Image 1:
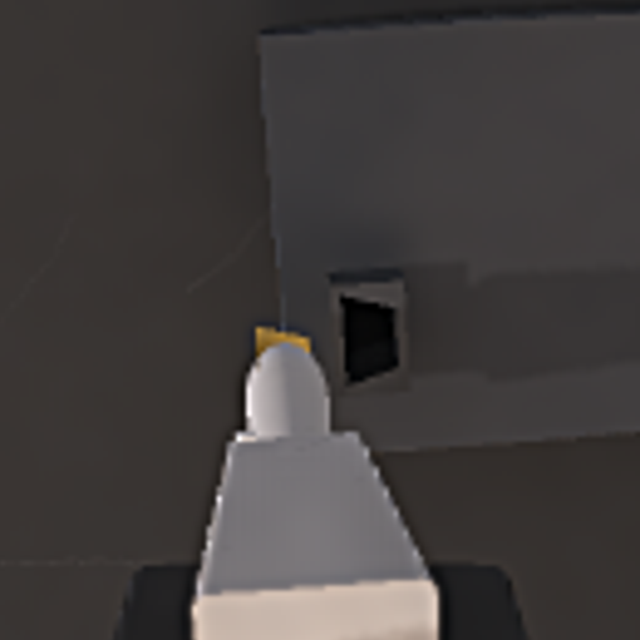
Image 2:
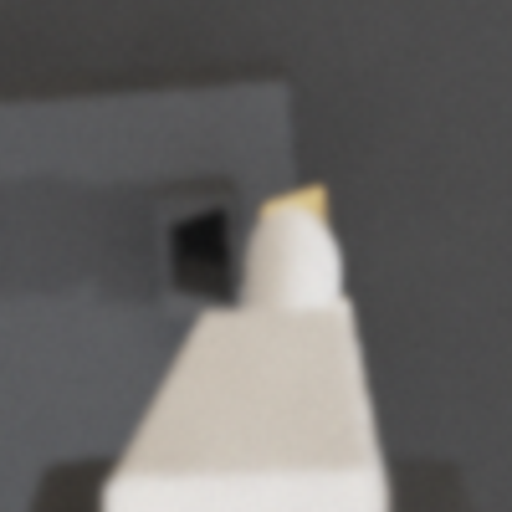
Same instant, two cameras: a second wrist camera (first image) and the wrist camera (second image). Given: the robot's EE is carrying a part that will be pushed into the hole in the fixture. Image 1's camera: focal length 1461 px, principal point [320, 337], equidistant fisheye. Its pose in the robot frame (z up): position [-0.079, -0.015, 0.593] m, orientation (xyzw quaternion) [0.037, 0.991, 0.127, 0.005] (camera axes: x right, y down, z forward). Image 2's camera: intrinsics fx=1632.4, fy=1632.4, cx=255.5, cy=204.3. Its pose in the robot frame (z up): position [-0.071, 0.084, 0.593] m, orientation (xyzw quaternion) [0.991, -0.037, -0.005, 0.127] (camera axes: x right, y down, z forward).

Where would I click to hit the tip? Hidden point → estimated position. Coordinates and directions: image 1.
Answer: [283, 368]

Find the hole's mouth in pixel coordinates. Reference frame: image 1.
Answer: [370, 339]

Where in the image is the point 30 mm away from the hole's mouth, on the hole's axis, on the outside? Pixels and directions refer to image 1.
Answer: [379, 411]

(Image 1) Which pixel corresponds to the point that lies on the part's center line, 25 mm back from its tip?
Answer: [290, 431]

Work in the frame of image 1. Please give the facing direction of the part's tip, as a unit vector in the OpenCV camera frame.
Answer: [-0.05, -0.25, 0.97]

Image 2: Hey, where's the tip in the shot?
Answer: [296, 236]

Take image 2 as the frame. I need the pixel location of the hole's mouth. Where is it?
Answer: [199, 257]

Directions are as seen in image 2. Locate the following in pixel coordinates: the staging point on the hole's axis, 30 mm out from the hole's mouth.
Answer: [189, 345]

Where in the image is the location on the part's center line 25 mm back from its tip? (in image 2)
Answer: [288, 305]

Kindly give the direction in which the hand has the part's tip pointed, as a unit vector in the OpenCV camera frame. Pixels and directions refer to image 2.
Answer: [0.05, -0.25, 0.97]

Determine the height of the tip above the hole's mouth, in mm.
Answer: 2.2

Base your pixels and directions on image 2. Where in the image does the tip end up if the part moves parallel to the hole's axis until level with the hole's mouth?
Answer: [296, 231]

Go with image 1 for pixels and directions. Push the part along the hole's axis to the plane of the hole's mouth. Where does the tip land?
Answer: [284, 363]

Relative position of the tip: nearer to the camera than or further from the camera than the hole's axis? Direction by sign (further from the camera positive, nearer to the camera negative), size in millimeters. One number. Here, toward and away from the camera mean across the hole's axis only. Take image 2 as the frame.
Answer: -3.3

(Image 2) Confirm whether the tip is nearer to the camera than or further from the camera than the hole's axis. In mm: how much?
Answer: 3.3 mm nearer

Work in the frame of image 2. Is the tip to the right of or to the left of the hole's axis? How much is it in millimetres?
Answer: 10.9 mm right
